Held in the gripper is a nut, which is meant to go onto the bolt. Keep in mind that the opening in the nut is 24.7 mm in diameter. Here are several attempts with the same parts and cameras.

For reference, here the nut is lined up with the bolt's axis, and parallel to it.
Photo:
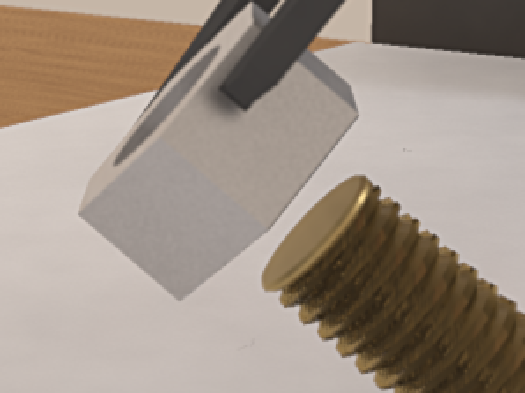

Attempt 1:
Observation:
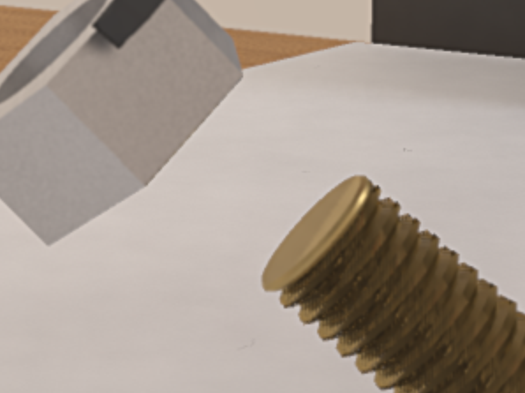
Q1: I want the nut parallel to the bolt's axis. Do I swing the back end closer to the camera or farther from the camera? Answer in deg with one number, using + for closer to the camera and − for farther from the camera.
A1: -7
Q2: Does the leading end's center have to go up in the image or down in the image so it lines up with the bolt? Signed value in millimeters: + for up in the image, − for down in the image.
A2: +6
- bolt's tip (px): [310, 229]
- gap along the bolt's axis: 28 mm

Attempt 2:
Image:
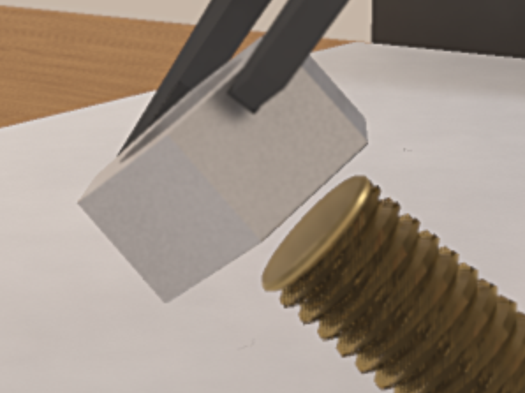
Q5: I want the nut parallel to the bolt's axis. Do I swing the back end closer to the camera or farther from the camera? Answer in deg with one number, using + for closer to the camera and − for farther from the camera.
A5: +2
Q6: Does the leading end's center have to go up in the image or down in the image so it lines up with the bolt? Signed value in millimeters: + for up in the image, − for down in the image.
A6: +2
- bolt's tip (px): [310, 229]
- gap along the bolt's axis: 6 mm

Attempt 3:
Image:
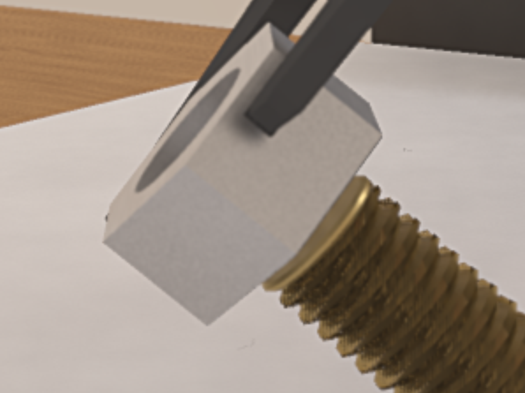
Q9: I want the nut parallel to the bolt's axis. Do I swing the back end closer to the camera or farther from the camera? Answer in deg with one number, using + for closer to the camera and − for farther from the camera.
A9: -1
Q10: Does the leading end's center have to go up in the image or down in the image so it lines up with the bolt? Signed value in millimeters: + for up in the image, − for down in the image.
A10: 0
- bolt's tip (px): [310, 229]
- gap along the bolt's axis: 4 mm

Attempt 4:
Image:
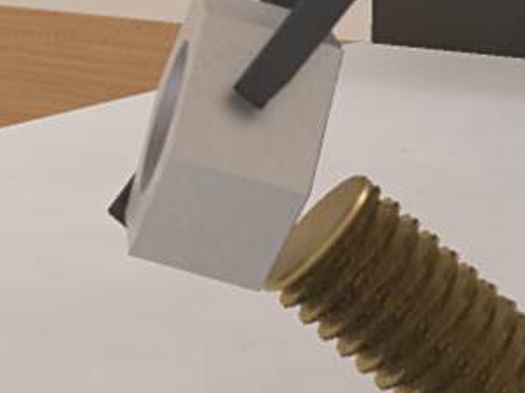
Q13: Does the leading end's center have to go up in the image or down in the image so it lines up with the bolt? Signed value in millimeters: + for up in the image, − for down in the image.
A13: -7
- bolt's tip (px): [310, 229]
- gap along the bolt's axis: 10 mm

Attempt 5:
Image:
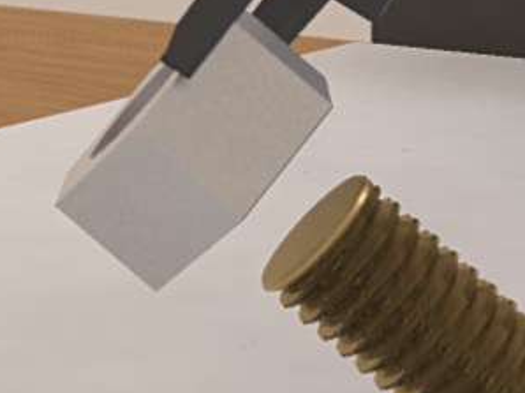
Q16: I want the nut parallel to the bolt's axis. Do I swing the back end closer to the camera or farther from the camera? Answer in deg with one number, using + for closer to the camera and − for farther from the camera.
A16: 0
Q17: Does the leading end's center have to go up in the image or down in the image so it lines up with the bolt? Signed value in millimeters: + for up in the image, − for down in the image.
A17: +1
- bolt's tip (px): [310, 229]
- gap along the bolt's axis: 12 mm

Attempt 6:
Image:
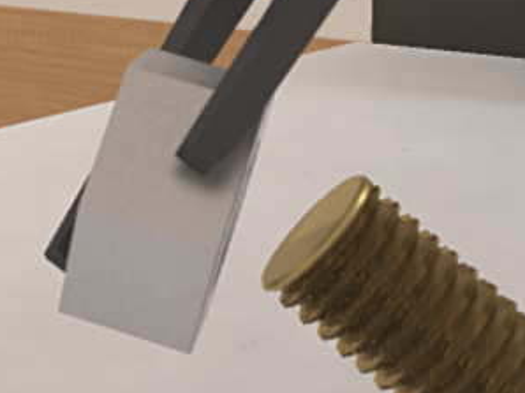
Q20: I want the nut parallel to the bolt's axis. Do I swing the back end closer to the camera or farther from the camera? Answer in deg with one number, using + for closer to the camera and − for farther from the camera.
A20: +11
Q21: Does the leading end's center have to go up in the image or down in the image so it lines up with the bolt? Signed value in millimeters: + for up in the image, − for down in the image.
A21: +6
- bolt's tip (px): [310, 229]
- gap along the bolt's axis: 11 mm

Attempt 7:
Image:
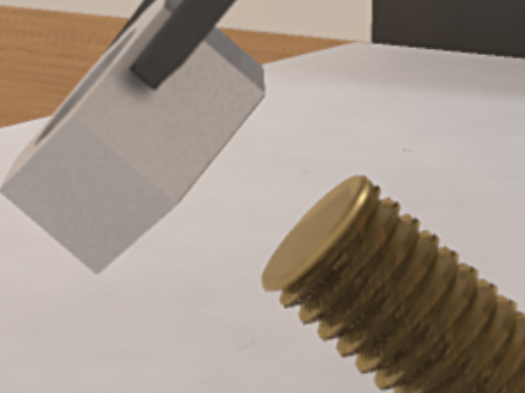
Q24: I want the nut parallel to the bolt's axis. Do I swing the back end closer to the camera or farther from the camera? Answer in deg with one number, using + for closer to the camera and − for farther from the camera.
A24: 0
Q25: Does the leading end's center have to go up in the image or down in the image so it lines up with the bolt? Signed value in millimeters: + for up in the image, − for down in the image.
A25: +6
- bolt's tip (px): [310, 229]
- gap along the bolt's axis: 19 mm
